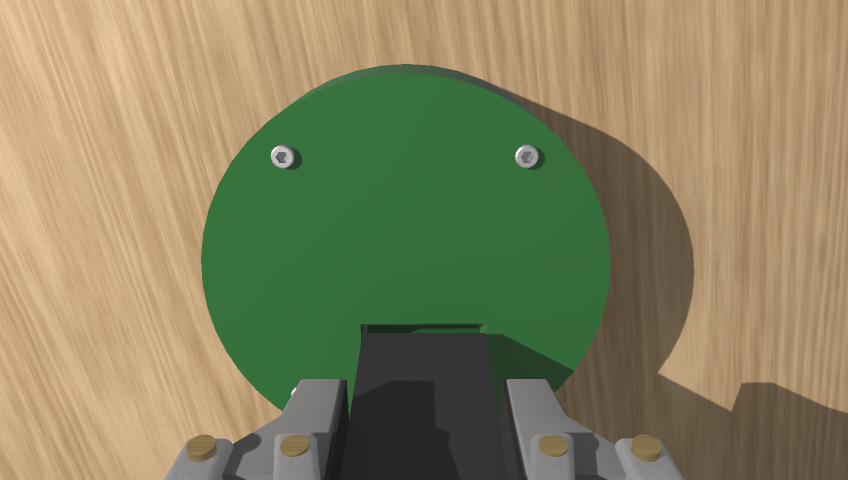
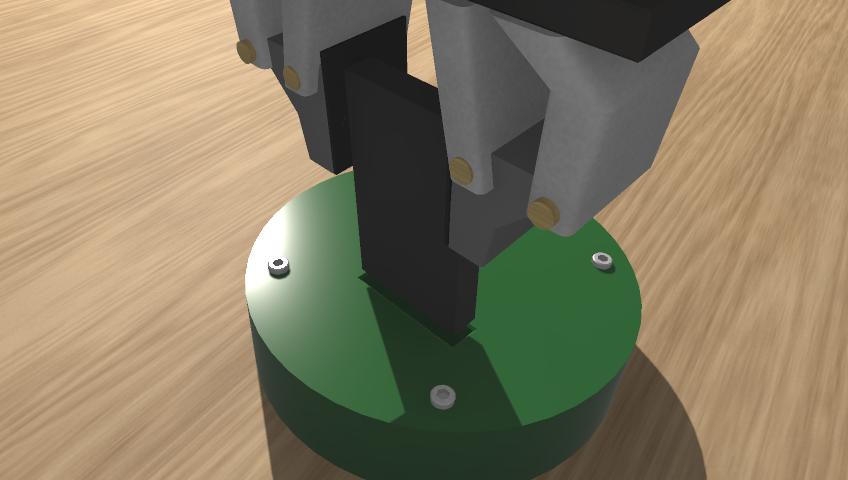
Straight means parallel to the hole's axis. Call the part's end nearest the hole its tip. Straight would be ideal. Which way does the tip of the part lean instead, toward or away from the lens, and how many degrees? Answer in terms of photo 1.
Toward the lens, 5.2°
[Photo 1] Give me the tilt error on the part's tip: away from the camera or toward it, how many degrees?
Toward the camera, 5.2°
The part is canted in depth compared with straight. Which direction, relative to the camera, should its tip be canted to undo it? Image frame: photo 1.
Away from the camera
